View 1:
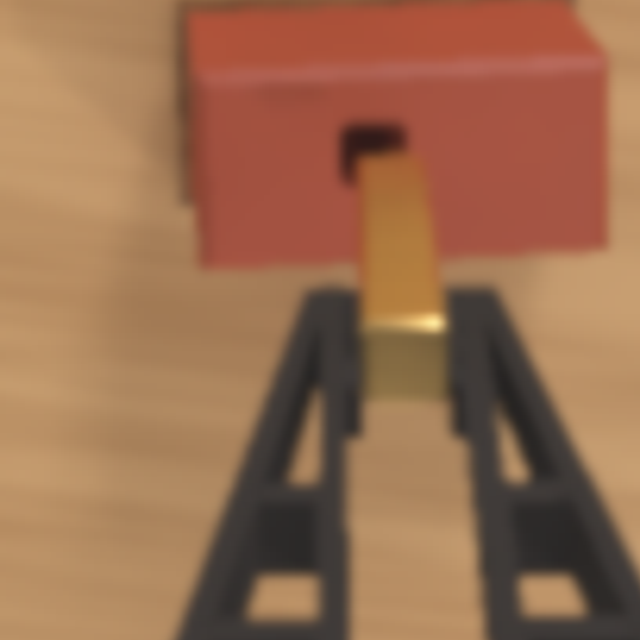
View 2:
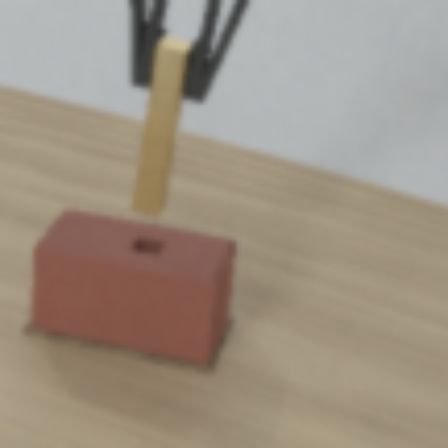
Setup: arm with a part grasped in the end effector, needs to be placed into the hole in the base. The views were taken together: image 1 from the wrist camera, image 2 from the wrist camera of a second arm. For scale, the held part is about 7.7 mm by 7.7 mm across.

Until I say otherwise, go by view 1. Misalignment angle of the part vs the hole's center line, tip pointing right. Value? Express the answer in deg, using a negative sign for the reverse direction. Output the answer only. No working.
5

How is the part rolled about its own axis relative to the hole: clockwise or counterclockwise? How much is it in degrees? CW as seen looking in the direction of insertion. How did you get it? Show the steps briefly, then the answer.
Across its tip, its midline runs from [360, 188] to [422, 187]
Matched to the hole, that would run from [360, 187] to [422, 187]
So it's rolled about 0°
Final answer: 0°

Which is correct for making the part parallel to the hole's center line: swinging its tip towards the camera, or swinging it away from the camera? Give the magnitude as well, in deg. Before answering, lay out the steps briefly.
Tip at [391, 187]
30 mm back along its center line: [399, 292]
If it were straight, that would be at [433, 303]
The difference has a component of 20.9 px towards the camera
At about 9.71 px/mm, that's 20.9 / 9.71 = 2.2 mm
Its tail end leans asin(2.2 / 30) = 4° that way, so its tip points away from the camera
Final answer: Towards, 4°

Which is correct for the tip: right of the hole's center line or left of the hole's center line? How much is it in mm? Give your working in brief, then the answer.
Tip at [391, 187], hole at [373, 155]
Gap along the axis ≈ 11.1 mm
Pushed straight in, it lands at [378, 152]
Its miss has a component of 5.7 px right
Scale that way ≈ 8.51 px/mm
Offset = 5.7 / 8.51 = 0.7 mm
Final answer: Right, 0.7 mm
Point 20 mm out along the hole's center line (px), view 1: [397, 221]
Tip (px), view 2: [148, 208]
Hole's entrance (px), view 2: [148, 246]
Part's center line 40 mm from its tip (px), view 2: [171, 68]
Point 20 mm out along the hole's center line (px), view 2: [152, 176]
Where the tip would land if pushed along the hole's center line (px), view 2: [145, 246]

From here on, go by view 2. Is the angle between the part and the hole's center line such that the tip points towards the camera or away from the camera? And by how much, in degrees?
Away, 4°
